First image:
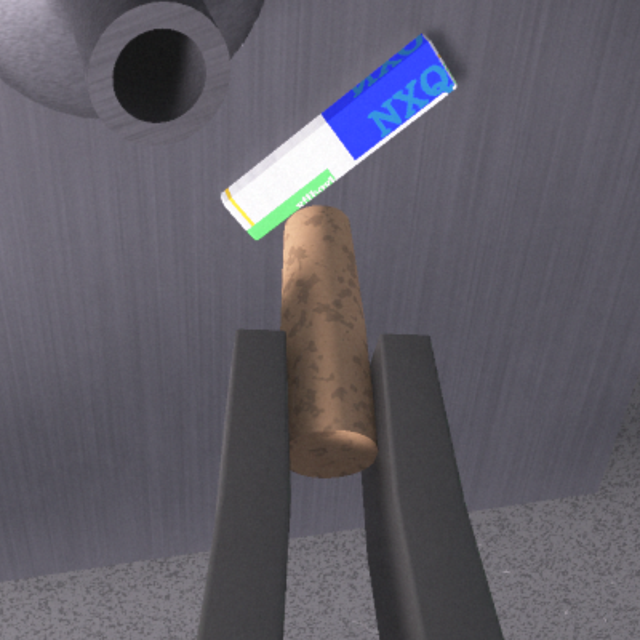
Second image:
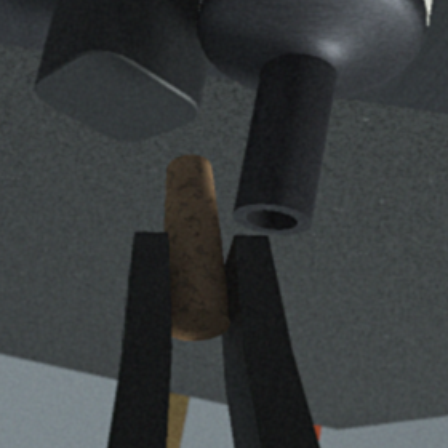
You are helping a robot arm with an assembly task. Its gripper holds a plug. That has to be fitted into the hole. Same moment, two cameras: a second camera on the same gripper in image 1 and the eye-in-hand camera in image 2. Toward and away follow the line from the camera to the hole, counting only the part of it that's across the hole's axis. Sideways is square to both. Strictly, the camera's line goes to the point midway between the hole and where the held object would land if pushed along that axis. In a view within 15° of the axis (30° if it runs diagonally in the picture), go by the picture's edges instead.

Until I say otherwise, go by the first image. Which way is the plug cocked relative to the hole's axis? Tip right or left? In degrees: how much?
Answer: 17° right
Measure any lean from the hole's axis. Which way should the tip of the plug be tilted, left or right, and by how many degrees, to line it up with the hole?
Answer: Left, 17 degrees
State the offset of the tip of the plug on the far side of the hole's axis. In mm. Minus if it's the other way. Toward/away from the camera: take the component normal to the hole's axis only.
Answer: 32.0
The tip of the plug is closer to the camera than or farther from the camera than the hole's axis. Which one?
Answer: Farther
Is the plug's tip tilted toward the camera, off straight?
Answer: Yes.
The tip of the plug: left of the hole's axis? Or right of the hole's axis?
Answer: Right
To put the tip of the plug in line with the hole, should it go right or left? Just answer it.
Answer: Left
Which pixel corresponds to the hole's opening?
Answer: (159, 77)
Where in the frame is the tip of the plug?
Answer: (317, 228)
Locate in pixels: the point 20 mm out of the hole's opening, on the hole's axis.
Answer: (185, 143)
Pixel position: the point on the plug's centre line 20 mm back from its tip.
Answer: (322, 335)
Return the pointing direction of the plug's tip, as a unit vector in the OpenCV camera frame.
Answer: [0.04, -0.88, 0.48]
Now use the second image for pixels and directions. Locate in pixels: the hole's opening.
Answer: (271, 220)
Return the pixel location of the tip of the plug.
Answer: (188, 169)
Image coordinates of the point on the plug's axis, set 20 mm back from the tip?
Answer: (192, 243)
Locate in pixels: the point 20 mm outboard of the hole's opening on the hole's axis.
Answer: (257, 295)
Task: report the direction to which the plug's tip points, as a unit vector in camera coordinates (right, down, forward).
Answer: [0.04, -0.88, 0.48]
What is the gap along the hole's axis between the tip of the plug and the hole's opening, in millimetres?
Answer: 1.9
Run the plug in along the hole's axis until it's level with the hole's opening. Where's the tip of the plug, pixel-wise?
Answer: (190, 161)
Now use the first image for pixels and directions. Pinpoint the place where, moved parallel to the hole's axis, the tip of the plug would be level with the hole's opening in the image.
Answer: (313, 222)
